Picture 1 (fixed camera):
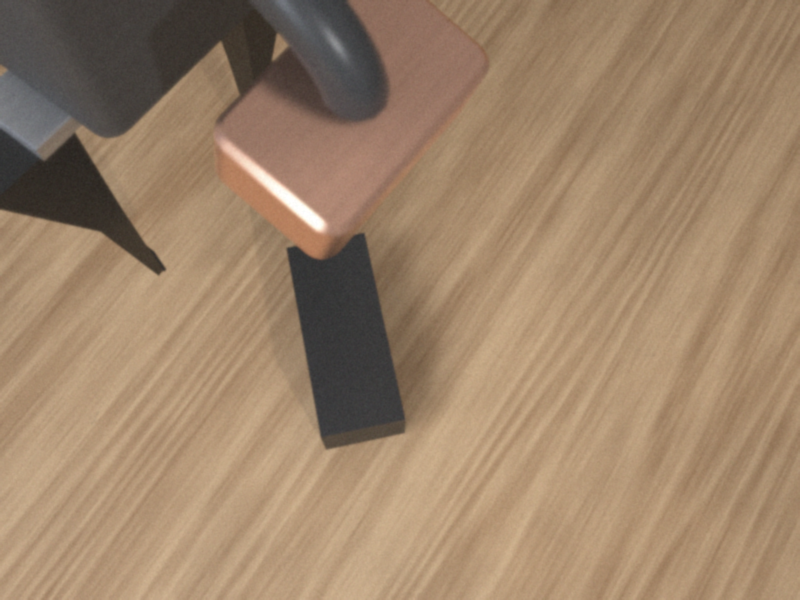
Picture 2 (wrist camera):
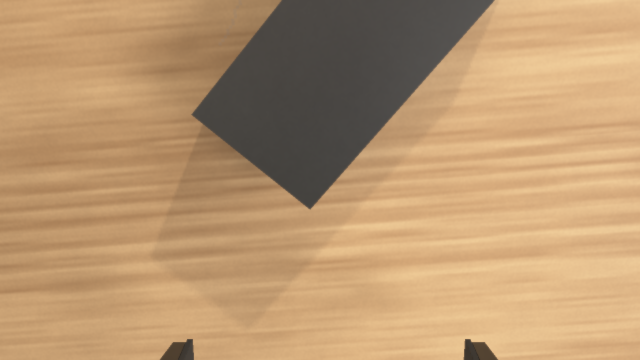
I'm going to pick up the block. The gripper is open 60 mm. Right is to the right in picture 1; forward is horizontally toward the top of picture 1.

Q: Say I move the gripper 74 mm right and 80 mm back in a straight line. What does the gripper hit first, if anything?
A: The block
